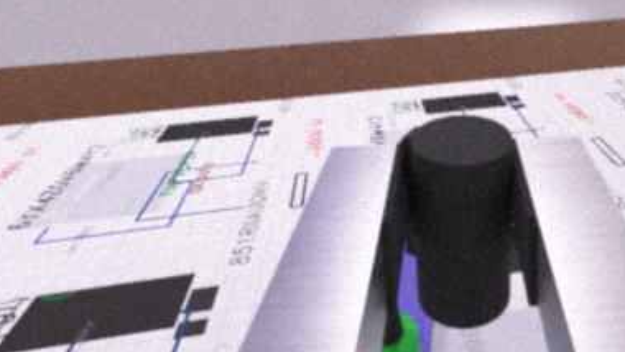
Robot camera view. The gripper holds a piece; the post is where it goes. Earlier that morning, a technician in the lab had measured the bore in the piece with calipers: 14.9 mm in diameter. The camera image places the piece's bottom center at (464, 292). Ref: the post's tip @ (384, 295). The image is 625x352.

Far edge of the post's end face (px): (384, 288)
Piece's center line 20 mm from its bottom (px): (462, 205)
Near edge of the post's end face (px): (384, 302)
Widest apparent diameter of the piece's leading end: 93 px
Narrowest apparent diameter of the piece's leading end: 70 px
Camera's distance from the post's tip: 13.0 cm
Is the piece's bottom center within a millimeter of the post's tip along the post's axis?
Yes
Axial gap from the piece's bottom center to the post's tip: 0.9 mm
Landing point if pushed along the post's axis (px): (464, 296)
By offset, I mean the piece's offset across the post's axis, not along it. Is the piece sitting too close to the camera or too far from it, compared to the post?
Too close
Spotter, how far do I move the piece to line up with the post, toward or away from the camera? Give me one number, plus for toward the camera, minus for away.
-2.4 mm
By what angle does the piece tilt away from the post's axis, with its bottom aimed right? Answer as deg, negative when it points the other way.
-1
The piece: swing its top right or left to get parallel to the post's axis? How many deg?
1° left
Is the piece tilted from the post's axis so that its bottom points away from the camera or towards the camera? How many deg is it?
5° away
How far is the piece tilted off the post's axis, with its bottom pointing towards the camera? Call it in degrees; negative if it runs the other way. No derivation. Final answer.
-5
